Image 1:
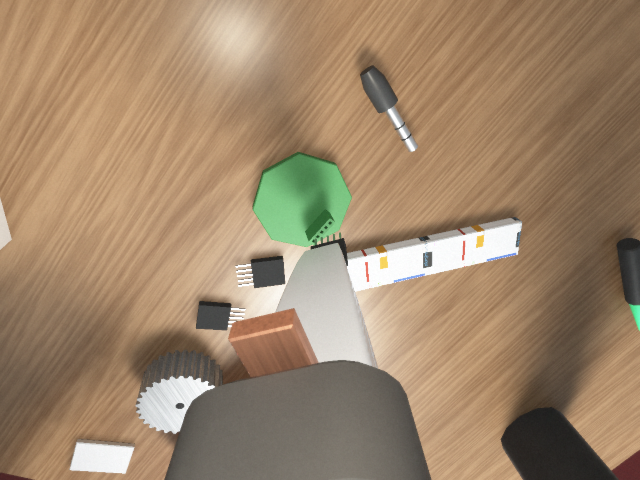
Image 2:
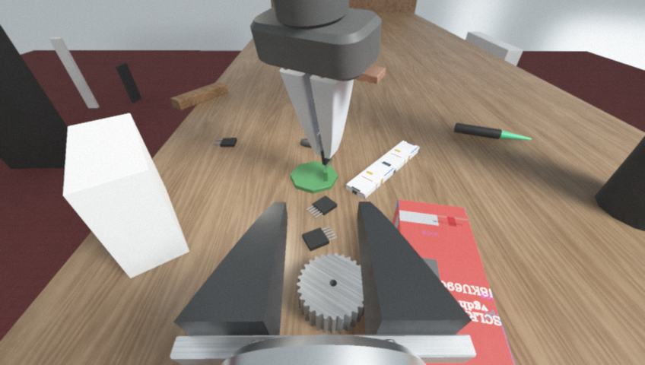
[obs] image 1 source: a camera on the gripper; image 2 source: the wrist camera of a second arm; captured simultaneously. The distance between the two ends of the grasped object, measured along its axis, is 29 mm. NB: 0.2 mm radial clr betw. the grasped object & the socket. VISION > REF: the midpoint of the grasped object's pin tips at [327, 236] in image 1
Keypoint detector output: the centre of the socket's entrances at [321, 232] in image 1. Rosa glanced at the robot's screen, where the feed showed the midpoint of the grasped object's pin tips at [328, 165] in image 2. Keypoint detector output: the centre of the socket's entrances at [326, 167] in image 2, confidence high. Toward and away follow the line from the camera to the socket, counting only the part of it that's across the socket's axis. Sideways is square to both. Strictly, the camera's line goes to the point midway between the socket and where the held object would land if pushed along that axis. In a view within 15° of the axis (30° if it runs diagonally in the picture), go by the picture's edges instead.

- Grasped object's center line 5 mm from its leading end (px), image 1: [328, 241]
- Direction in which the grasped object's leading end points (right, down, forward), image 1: [-0.01, -0.52, 0.85]
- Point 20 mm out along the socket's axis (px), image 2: [326, 153]
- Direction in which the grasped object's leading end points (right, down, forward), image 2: [0.09, 0.64, 0.76]
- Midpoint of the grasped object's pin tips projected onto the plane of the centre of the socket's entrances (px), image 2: [328, 167]
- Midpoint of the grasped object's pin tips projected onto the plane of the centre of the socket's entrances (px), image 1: [326, 234]
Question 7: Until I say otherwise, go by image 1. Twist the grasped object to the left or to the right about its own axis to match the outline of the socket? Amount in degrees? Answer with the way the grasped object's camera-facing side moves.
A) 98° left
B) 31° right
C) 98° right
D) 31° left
D
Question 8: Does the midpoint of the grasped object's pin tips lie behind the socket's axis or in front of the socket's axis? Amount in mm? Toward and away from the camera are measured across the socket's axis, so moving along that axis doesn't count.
Behind, 2.5 mm
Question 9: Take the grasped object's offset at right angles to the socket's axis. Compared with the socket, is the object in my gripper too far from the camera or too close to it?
It's too far from the camera.
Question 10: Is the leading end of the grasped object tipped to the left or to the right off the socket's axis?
Right
